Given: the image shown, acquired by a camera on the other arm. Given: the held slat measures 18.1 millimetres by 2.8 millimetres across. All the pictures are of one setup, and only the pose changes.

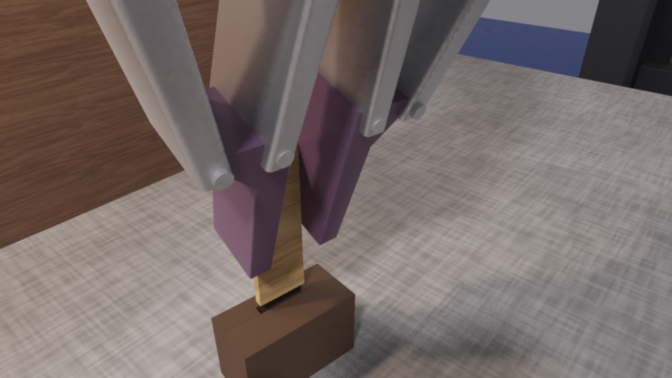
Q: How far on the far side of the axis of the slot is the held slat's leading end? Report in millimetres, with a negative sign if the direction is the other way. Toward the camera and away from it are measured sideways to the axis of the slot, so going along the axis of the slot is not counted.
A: 0

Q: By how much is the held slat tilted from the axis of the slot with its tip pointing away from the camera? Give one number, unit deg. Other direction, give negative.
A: 0

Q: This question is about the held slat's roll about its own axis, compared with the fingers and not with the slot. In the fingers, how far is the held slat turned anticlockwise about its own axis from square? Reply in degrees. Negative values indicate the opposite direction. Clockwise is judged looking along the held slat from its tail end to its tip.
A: 0

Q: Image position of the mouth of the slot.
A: (281, 298)

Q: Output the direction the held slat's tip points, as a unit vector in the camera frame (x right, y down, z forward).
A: [0.00, 0.85, 0.52]

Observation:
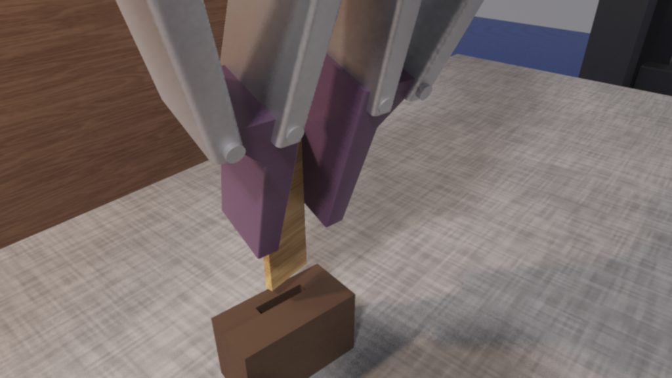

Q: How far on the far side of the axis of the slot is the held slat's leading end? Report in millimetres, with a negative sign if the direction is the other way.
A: 4

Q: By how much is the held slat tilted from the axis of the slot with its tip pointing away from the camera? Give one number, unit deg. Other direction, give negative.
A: 0

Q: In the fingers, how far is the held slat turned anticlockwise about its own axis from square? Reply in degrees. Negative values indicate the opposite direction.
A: 13

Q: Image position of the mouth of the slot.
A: (281, 298)

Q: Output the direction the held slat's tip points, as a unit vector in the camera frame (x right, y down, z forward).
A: [0.00, 0.85, 0.52]

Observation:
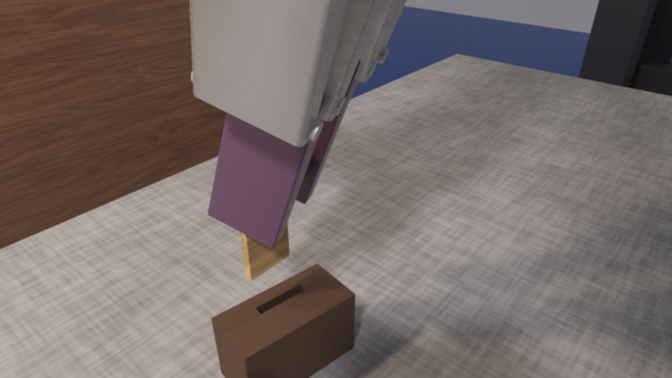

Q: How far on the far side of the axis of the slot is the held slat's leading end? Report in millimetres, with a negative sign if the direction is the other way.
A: 5

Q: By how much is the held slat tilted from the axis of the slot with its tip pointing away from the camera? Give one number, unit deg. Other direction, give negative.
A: 0

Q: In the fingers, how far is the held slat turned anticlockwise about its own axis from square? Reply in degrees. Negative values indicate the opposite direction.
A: -21

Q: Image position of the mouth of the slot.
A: (281, 298)

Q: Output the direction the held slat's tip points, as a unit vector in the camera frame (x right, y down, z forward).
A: [0.00, 0.85, 0.52]

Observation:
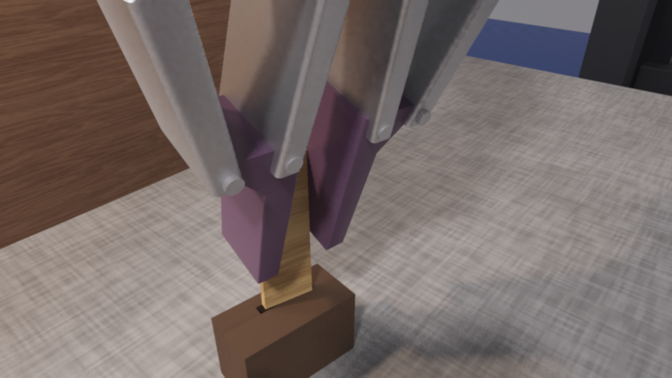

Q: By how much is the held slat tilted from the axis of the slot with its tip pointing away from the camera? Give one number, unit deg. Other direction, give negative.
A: -1

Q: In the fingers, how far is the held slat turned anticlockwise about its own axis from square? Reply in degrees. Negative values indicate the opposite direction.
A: -8

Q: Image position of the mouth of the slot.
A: (281, 298)

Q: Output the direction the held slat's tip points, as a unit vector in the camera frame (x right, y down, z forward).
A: [0.00, 0.86, 0.51]

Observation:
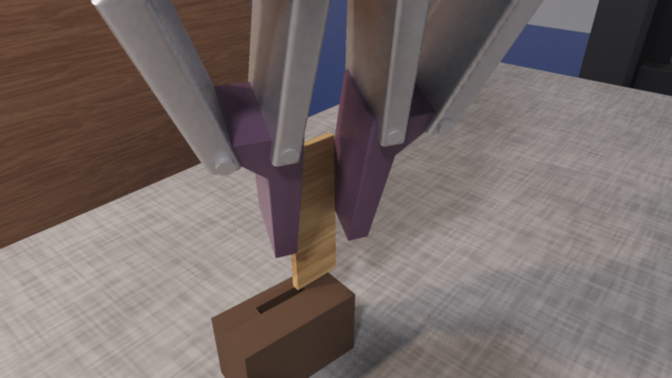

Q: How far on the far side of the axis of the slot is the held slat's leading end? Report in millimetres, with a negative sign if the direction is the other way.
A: 10

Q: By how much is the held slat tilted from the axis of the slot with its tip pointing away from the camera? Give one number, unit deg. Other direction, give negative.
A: 2

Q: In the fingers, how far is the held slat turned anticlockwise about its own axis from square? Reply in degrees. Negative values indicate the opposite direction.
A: 21

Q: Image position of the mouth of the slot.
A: (281, 298)

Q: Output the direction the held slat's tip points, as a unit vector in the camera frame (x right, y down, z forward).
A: [0.01, 0.83, 0.55]

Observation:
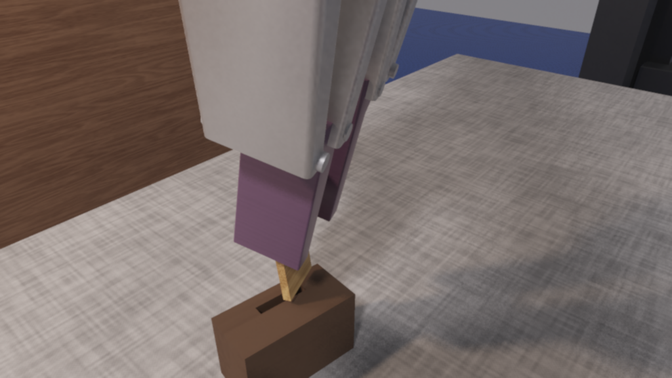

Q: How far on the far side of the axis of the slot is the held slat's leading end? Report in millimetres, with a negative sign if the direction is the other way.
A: 4

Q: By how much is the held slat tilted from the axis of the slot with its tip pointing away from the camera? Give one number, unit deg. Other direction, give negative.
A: 1

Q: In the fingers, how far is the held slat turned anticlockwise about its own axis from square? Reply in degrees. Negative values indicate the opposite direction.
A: 0

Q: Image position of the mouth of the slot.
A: (281, 298)

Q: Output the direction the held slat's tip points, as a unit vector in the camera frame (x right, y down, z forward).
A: [0.09, 0.84, 0.54]
